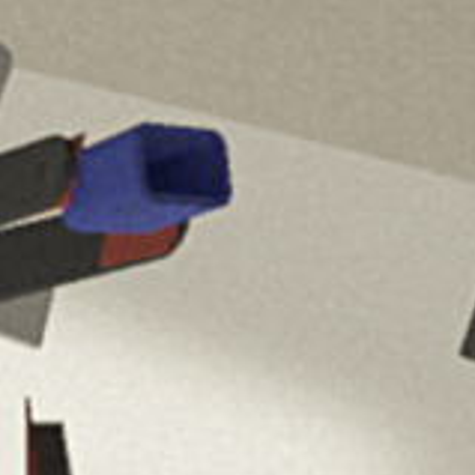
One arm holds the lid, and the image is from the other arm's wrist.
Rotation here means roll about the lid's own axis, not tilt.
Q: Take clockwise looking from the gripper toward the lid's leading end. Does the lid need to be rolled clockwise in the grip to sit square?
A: no

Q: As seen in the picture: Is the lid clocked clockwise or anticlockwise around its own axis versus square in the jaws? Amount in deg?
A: 18.2° anticlockwise

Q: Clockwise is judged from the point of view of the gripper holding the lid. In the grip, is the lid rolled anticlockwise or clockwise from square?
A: clockwise

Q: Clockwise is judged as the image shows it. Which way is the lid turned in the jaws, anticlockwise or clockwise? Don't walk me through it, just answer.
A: anticlockwise

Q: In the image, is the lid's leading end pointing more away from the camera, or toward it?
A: toward
